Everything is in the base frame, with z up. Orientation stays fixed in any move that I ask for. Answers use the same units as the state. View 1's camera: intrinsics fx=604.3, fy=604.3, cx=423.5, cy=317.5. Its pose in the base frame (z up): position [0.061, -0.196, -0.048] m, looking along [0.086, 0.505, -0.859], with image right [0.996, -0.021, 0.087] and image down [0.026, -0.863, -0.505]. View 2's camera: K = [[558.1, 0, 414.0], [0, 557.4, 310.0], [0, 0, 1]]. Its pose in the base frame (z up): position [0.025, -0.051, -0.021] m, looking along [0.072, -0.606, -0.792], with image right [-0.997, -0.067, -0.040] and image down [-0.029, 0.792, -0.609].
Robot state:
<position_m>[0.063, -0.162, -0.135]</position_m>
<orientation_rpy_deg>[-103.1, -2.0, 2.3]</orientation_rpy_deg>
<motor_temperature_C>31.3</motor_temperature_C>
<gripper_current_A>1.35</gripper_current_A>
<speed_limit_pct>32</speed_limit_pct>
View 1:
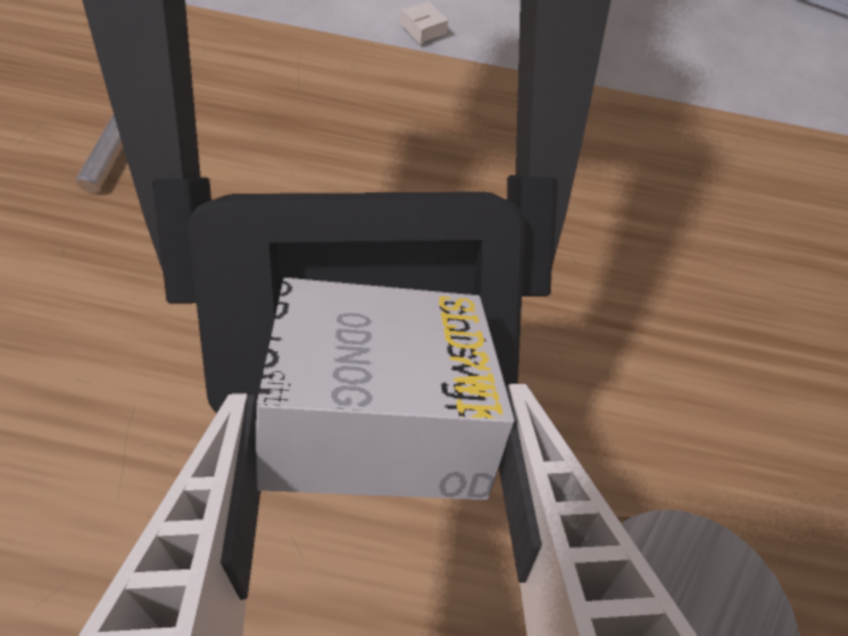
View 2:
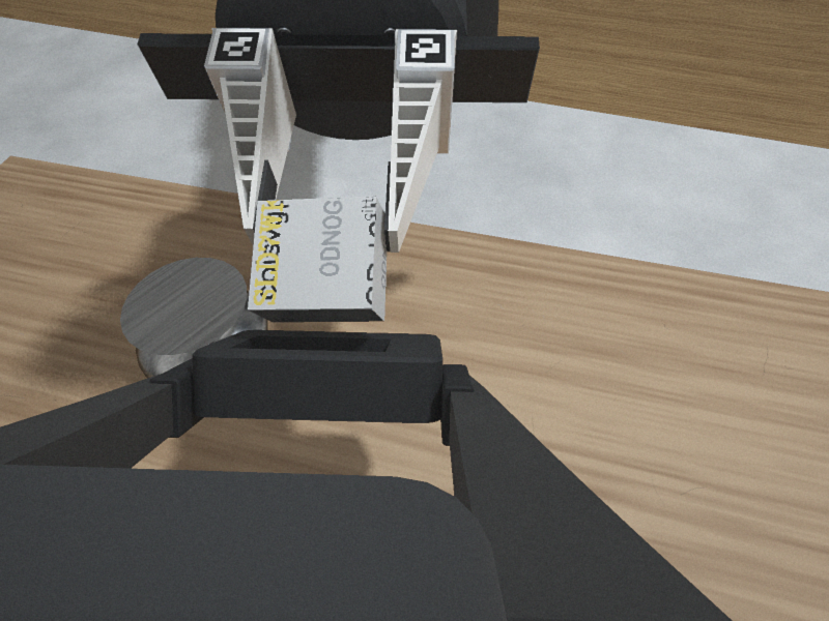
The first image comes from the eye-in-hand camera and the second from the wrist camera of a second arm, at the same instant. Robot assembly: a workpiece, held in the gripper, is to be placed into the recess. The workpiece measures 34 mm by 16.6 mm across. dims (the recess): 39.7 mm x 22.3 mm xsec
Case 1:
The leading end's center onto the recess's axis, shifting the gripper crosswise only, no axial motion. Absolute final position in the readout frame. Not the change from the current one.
[0.063, -0.160, -0.133]
